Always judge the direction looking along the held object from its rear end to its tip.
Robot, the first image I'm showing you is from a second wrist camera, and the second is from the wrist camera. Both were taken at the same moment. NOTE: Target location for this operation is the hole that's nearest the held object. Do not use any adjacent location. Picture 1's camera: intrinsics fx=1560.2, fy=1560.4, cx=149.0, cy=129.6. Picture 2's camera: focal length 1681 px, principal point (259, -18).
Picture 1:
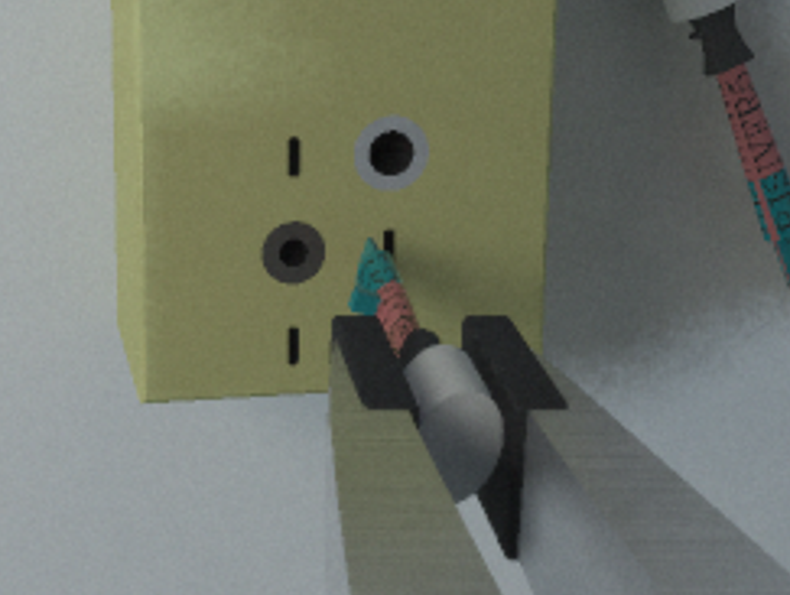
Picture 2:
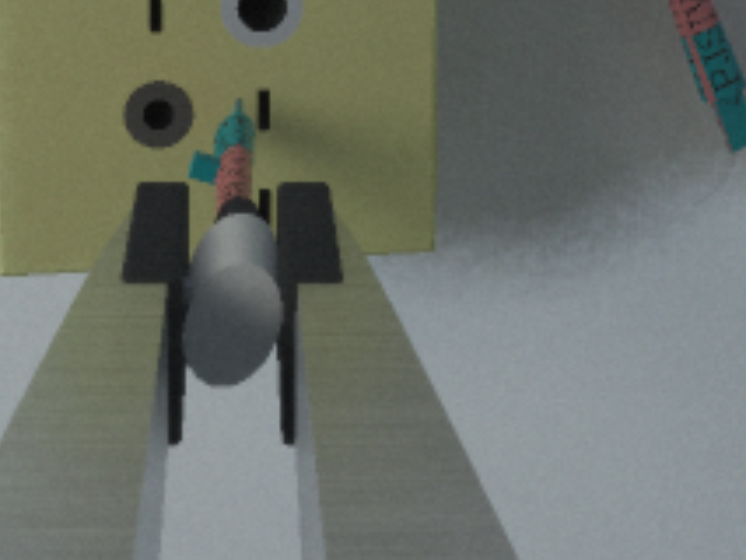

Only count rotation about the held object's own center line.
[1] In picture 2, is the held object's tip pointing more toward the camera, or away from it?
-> Away

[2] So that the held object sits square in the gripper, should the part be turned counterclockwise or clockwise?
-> Counterclockwise

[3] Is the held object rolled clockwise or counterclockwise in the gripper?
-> Clockwise
